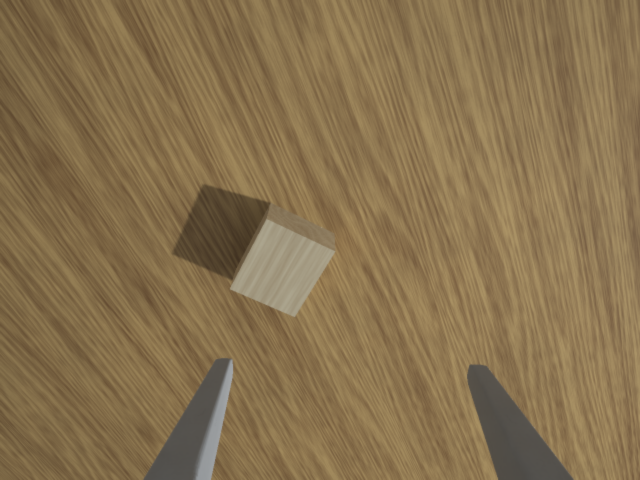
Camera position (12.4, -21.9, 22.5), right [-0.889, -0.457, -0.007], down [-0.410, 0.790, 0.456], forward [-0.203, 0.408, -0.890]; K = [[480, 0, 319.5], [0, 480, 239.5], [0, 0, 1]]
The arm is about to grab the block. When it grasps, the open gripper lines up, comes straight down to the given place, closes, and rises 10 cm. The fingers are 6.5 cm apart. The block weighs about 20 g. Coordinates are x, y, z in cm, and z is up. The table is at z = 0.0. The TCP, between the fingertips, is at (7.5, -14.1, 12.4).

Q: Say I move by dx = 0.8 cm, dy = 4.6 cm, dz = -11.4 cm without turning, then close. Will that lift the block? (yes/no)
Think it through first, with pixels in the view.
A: Open fingertips: (221, 269) and (346, 273)
Their height above the table: 1.0 cm
Way in: clear.
The fingers overlap it by 1.0 cm from their tips.
Width at the pads: 4.3 cm
Once gripped, the pads press on it about 20° from head-on.
Weight: about 20 g
Center of mass: (282, 260), 0.7 cm horizontally from the middle of where it's gripped
The pads can hold that.
Answer: yes
